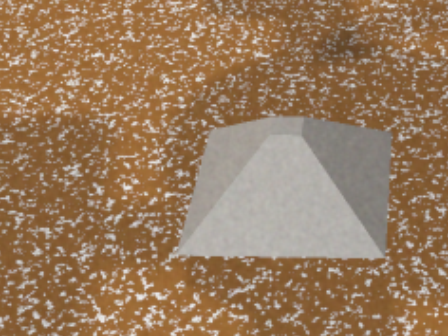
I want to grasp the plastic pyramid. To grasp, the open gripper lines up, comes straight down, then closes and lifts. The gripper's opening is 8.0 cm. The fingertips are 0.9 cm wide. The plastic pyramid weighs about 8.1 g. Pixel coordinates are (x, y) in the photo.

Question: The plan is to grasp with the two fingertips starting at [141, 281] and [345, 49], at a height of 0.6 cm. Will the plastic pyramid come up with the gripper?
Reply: No.
